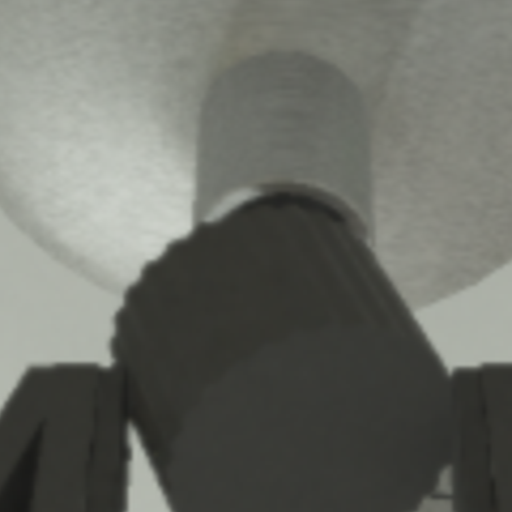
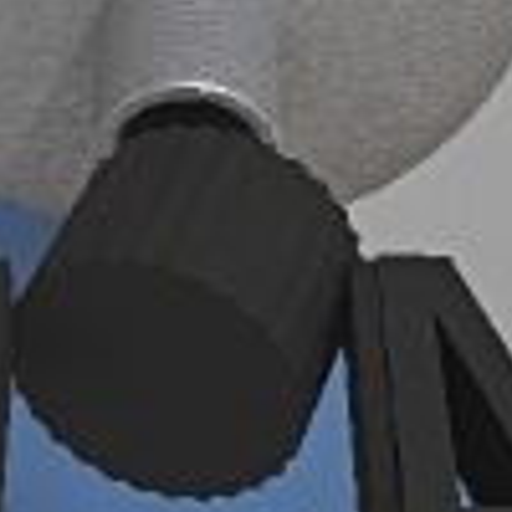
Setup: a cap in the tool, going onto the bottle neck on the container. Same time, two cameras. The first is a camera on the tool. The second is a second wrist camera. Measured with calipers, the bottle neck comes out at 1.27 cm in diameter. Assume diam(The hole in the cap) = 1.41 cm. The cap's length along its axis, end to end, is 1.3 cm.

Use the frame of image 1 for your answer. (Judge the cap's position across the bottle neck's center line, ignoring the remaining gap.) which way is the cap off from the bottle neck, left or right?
left

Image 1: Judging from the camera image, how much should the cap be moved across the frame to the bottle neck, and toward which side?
2.2 mm toward the right

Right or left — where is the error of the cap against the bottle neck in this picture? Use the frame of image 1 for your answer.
Left

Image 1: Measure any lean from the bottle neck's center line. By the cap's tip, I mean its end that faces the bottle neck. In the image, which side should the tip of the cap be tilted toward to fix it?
Right
